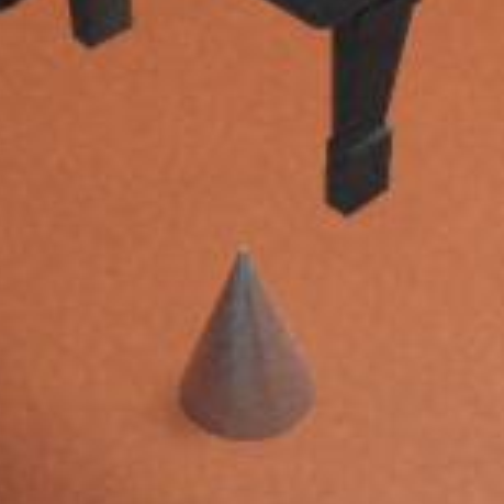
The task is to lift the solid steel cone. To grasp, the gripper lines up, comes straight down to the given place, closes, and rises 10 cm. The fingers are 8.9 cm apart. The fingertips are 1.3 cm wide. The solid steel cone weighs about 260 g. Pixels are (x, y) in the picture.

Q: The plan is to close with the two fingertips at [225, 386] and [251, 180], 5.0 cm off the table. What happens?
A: It's held firmly, and lifts cleanly.
